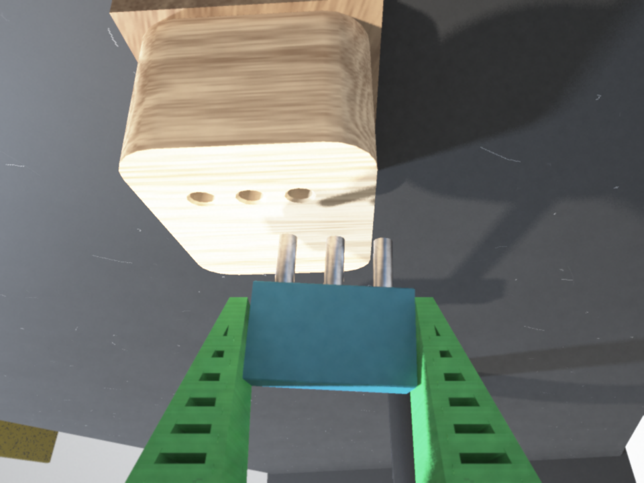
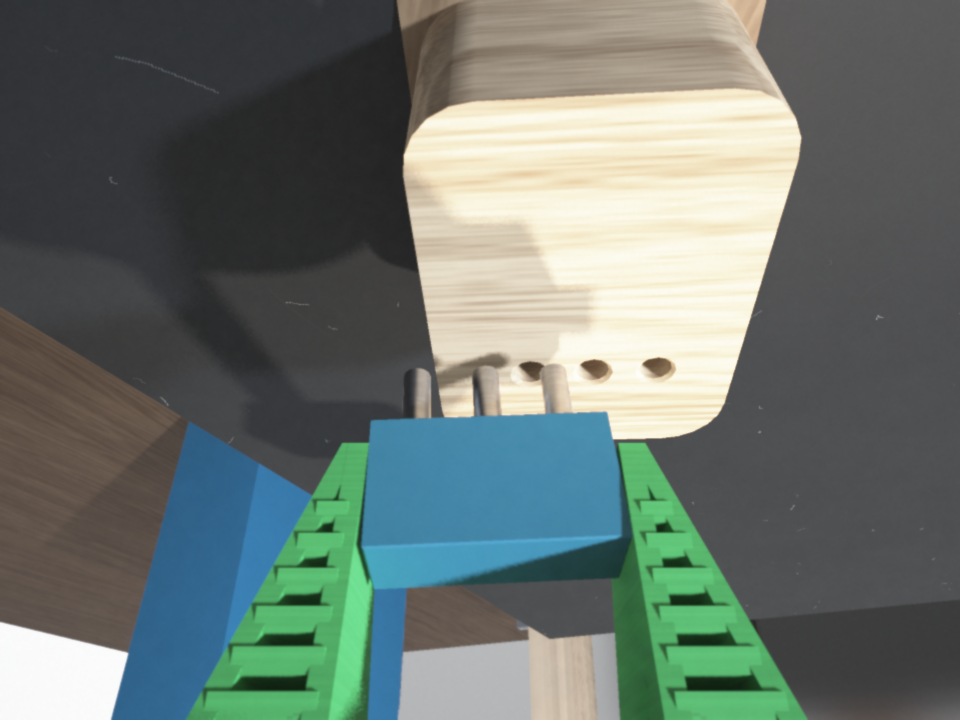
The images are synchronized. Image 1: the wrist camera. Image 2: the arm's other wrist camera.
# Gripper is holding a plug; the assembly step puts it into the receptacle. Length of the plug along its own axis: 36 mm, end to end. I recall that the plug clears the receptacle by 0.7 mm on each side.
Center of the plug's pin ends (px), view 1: [335, 239]
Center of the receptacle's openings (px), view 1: [251, 197]
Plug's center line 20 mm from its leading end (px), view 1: [332, 316]
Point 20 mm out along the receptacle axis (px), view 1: [246, 275]
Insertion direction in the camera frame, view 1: [-0.01, -0.92, 0.39]
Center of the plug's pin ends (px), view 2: [485, 374]
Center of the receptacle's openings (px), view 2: [592, 372]
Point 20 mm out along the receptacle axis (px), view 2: [603, 459]
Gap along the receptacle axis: 7.8 mm
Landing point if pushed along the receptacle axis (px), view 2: [485, 342]
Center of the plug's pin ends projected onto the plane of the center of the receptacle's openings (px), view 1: [335, 211]

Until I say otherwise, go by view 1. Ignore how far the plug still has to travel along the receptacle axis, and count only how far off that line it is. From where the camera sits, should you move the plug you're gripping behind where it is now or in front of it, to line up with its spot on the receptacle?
In front

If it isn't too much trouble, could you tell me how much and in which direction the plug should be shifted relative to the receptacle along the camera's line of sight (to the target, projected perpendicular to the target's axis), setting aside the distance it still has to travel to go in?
6.6 mm toward the camera

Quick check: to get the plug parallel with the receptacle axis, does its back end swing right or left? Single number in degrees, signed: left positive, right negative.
-3.3

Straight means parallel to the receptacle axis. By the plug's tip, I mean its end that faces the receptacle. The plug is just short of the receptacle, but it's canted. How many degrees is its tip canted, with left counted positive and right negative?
-3.3°

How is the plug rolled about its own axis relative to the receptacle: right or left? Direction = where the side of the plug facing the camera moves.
Right

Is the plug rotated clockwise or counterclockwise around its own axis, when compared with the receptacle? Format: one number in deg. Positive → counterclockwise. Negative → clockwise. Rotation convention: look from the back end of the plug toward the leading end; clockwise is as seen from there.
-3.4

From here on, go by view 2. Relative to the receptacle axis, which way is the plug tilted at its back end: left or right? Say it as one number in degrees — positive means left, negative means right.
-3.3

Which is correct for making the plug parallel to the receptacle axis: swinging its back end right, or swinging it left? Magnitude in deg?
3.3 deg left
